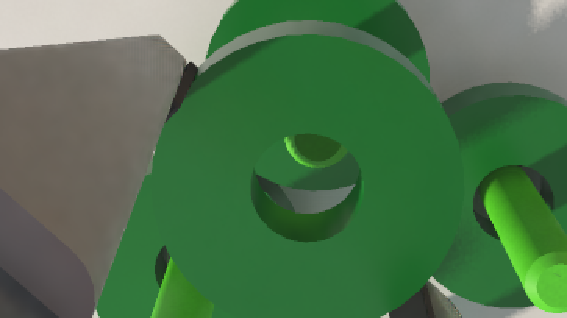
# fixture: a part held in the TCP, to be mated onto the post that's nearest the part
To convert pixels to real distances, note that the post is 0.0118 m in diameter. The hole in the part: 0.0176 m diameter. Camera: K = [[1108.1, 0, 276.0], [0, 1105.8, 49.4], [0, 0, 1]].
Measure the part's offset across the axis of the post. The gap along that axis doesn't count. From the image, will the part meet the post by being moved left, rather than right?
No

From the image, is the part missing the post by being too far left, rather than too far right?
Yes

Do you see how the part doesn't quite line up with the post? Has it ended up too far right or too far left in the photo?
It's ended up too far left.

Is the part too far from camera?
Yes

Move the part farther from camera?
No

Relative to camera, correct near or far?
Near
